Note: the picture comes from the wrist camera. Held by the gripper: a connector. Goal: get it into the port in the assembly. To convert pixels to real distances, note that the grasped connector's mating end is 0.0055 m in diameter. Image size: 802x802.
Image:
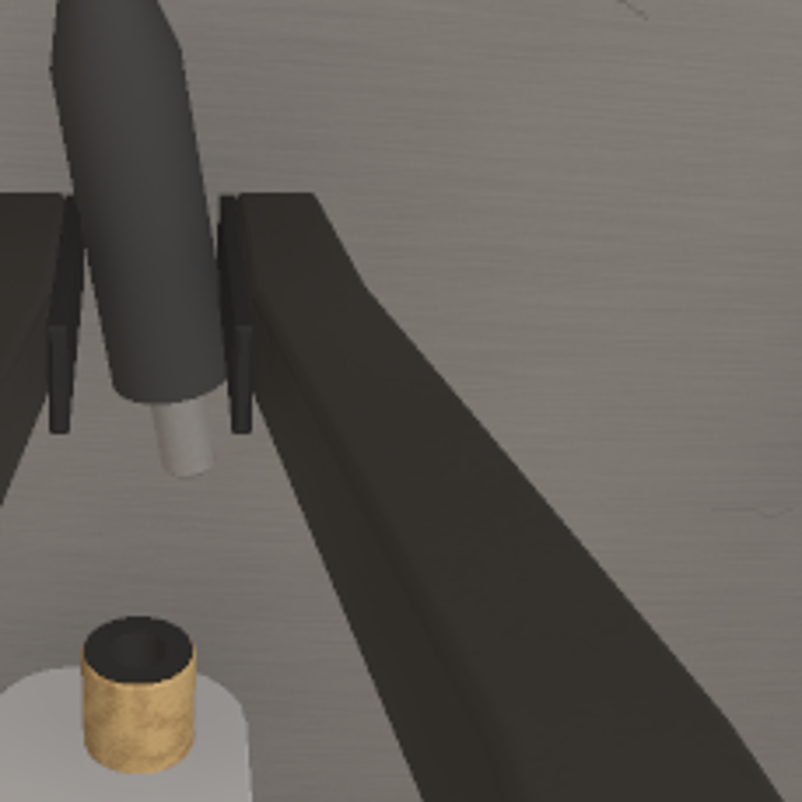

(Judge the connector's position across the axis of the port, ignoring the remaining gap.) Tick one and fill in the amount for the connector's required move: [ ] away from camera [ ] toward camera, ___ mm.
Toward camera, 8.6 mm

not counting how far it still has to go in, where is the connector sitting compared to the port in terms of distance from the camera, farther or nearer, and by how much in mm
farther, 8.6 mm

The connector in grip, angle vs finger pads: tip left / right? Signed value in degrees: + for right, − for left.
9

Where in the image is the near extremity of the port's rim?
(137, 668)

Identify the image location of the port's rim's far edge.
(138, 632)

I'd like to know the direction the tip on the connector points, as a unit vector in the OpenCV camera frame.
[0.16, 0.92, 0.34]

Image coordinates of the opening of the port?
(138, 650)

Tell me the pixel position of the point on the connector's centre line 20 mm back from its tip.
(157, 290)

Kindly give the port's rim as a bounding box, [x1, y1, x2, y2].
[109, 632, 166, 668]

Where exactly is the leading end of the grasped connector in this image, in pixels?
(190, 467)

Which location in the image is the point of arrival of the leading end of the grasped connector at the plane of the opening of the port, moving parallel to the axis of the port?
(188, 598)

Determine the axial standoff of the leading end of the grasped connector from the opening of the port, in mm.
16.5
